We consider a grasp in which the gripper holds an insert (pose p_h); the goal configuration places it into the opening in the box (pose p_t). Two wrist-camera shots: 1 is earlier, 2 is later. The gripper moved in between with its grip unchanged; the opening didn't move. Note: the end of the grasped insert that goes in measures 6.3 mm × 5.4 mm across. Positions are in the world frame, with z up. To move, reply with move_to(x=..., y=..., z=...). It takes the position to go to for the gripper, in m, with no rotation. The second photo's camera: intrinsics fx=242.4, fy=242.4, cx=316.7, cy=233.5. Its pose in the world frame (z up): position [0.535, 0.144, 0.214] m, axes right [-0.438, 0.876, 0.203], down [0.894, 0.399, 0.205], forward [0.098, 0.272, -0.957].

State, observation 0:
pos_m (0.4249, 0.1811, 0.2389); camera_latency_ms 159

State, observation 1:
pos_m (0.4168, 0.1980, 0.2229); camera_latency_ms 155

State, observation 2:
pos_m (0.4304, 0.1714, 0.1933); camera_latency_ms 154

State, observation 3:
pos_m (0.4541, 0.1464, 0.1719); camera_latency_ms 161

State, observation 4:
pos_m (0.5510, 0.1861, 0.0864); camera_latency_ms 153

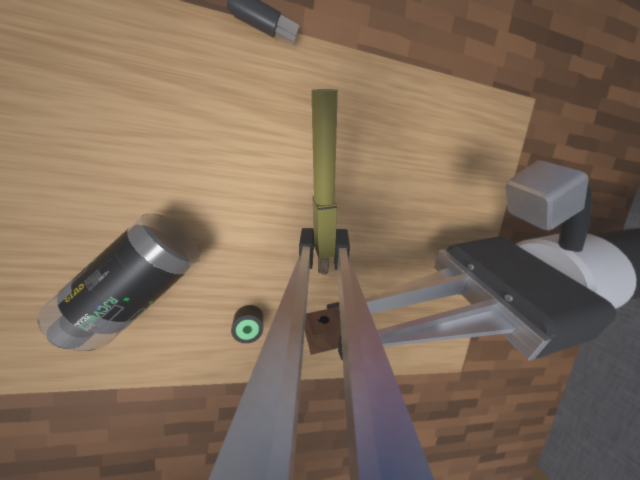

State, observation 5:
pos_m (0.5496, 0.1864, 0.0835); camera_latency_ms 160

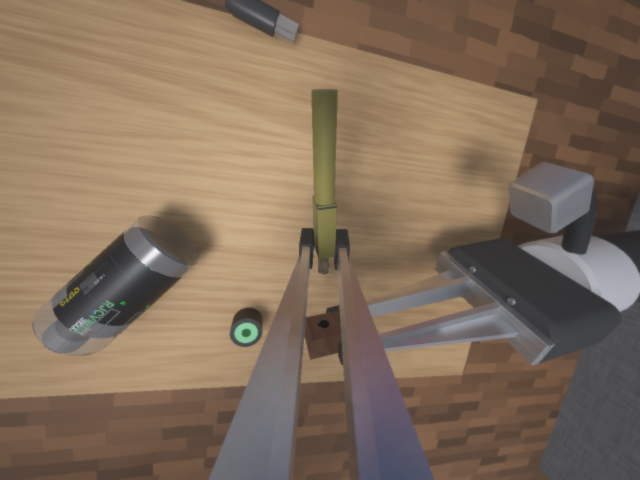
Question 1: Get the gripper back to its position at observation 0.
move_to(x=0.4249, y=0.1811, z=0.2389)

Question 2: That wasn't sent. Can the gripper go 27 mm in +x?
move_to(x=0.5766, y=0.1864, z=0.0835)

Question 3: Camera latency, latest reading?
160 ms
